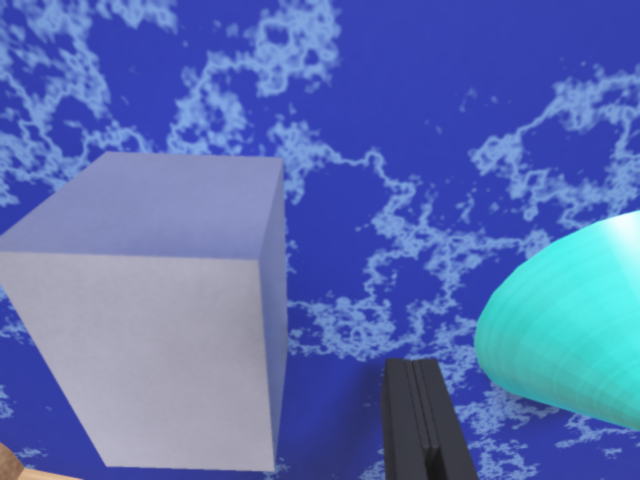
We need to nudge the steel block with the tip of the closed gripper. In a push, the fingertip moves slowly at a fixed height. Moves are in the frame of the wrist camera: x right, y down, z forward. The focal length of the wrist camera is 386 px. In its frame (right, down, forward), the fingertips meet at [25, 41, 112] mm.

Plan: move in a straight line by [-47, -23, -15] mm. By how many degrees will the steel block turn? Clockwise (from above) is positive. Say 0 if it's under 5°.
0
